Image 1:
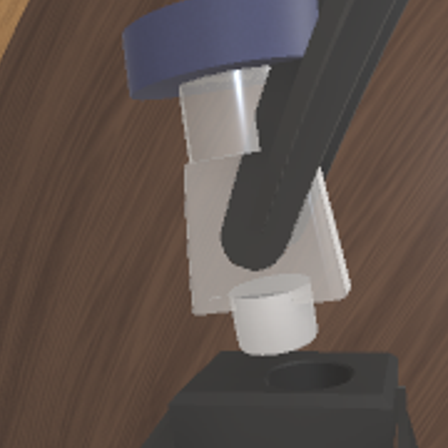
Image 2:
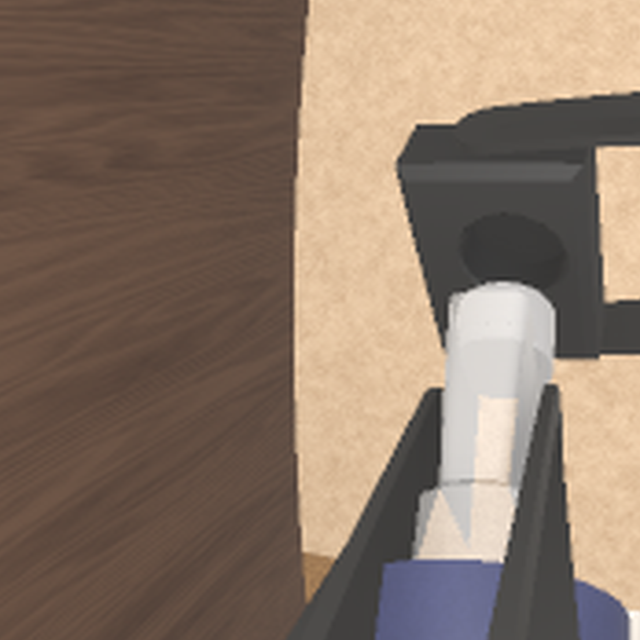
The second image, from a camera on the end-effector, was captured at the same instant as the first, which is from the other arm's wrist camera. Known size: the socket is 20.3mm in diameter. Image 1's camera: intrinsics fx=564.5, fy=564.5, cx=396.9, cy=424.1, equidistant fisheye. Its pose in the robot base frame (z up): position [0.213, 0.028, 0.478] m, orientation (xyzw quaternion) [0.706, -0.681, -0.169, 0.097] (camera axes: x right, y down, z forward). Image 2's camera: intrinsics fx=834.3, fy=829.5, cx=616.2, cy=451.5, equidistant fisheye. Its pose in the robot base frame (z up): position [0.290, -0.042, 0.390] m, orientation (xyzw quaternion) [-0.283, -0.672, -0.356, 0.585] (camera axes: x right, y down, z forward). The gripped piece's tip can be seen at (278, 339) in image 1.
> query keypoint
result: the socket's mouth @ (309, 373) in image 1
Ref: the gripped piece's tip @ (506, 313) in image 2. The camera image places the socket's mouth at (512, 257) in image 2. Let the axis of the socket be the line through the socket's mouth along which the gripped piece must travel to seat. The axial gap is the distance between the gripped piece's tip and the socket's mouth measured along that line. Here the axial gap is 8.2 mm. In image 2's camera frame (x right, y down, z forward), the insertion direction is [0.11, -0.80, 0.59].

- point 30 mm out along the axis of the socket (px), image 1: (304, 245)
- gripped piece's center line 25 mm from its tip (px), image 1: (260, 234)
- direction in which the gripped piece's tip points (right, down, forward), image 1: [0.09, 0.86, 0.50]
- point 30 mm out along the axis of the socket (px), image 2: (477, 376)
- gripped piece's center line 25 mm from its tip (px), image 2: (495, 425)
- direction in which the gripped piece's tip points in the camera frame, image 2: [0.00, -0.86, 0.52]
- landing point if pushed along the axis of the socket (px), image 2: (515, 284)
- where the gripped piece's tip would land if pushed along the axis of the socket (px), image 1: (280, 373)

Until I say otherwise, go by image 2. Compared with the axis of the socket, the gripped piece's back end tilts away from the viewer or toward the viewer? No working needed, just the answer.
away

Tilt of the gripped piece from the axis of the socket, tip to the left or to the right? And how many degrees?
left, 7°

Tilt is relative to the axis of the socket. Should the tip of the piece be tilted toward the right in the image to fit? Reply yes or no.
yes

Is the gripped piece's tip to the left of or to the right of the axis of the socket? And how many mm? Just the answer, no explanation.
right, 2.0 mm

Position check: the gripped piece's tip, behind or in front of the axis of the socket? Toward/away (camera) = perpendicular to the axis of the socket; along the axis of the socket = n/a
behind

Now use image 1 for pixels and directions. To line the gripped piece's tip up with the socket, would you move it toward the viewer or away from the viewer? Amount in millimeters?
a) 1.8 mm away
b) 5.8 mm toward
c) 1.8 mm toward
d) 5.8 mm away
c

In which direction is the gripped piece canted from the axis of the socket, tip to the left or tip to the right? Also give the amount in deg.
right, 6°

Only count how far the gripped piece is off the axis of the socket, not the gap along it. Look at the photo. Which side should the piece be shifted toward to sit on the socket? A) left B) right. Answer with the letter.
B

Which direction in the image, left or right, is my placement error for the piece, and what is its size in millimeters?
Left, 6.6 mm

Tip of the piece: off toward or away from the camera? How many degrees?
Away, 5°
